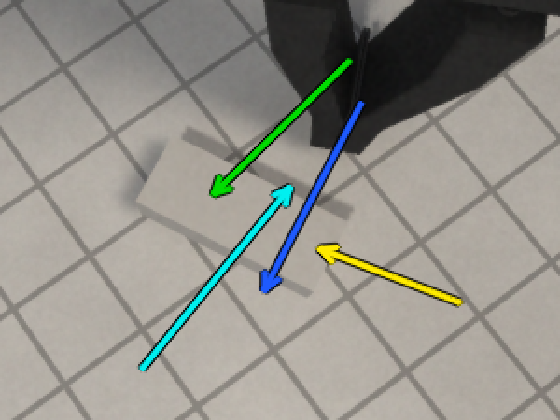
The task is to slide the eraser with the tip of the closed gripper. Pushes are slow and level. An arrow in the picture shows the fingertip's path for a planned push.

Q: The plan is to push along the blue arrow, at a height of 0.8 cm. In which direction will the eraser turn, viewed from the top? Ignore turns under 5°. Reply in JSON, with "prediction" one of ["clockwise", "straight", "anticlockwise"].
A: {"prediction": "clockwise"}
